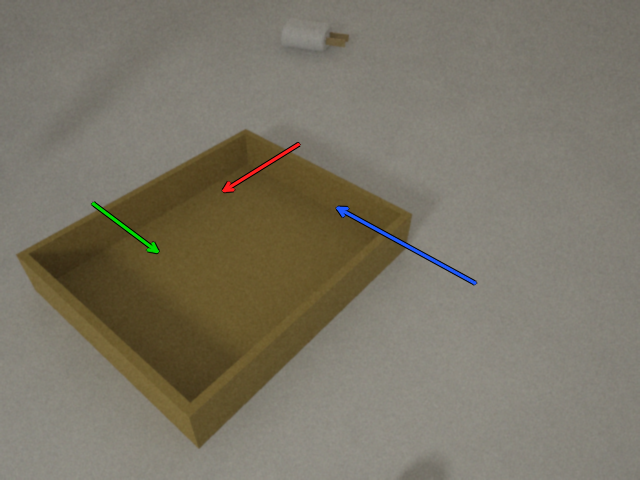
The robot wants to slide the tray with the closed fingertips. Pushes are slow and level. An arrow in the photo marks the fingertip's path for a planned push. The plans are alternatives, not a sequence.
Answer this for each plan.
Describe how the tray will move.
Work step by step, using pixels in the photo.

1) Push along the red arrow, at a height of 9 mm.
Center of mass: (228, 258)
Path: (298, 144) to (224, 190)
Looking along the push, its line passes 43 mm right of the center of mass.
Pushing on the right turns it counterclockwise.
Answer: It slides, and turns counterclockwise by about 15° (seen from above).

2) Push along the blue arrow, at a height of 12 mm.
Center of mass: (228, 258)
Path: (474, 282) to (338, 208)
Looking along the push, its line passes 65 mm right of the center of mass.
Pushing on the right turns it counterclockwise.
Answer: It slides, and turns counterclockwise by about 20° (seen from above).
